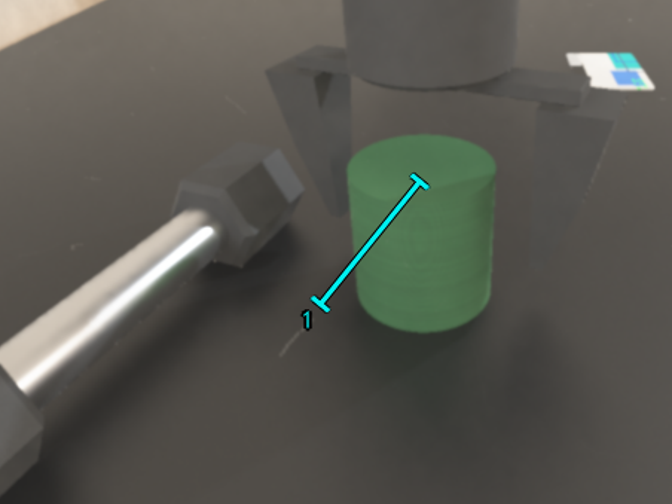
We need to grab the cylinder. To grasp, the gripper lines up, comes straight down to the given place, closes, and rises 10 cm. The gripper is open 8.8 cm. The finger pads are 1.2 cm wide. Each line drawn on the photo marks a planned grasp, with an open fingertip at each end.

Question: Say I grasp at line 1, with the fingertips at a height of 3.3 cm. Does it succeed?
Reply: Yes
